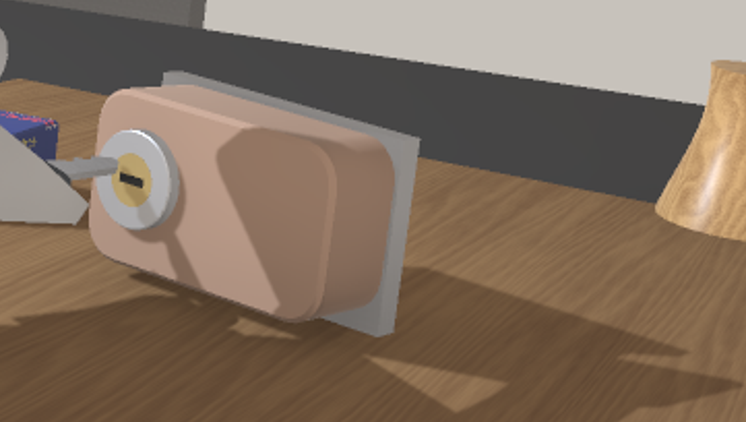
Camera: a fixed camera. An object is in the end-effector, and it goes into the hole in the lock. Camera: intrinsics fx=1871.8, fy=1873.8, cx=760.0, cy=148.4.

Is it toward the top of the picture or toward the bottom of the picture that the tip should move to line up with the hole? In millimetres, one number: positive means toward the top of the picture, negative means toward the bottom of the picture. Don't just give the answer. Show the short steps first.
Tip at (114, 162), hole at (131, 180)
Gap along the axis ≈ 1.9 mm
Pushed straight in, it lands at (120, 161)
Its miss has a component of 19.5 px toward the top of the picture
Scale that way ≈ 3.95 px/mm
Offset = 19.5 / 3.95 = 4.9 mm
Answer: -4.9
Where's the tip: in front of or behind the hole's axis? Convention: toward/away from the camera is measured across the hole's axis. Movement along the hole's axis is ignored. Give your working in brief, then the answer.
Tip at (114, 162), hole at (131, 180)
Gap along the axis ≈ 1.9 mm
Pushed straight in, it lands at (120, 161)
Its miss has a component of 9.0 px away from the viewer
Scale that way ≈ 2.88 px/mm
Offset = 9.0 / 2.88 = 3.1 mm
Answer: Behind
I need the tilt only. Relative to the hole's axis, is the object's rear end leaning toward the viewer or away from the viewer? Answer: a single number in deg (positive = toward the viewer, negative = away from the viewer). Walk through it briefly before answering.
If it were straight, the object would be seen about 47° from end-on
It's seen about 43° from end-on
Its rear end leans 47 - 43 = 4° toward the viewer, so its tip points away from the viewer
Answer: 4
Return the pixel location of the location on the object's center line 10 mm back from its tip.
(85, 166)
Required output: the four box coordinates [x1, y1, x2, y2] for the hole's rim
[119, 171, 143, 188]
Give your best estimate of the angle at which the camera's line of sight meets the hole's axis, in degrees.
46
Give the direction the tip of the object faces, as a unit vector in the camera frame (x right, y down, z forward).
[0.41, -0.10, 0.91]
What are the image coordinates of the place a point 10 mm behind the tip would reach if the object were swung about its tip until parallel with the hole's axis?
(83, 166)
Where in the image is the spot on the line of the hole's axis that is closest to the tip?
(125, 181)
